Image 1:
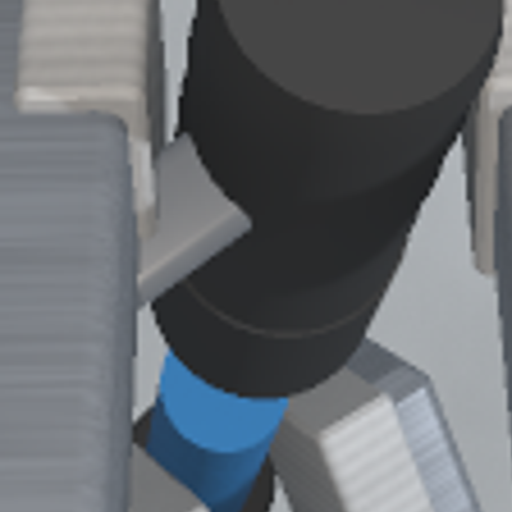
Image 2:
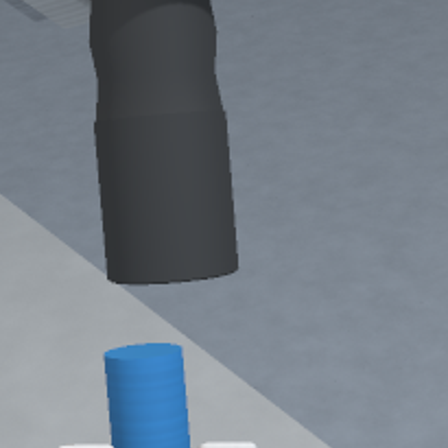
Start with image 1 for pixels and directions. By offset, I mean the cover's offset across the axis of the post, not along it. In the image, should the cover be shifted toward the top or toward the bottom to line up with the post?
Toward the bottom
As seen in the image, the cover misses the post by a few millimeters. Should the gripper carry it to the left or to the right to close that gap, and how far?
To the left, 2 mm
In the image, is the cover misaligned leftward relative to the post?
No
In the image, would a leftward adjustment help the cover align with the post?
Yes
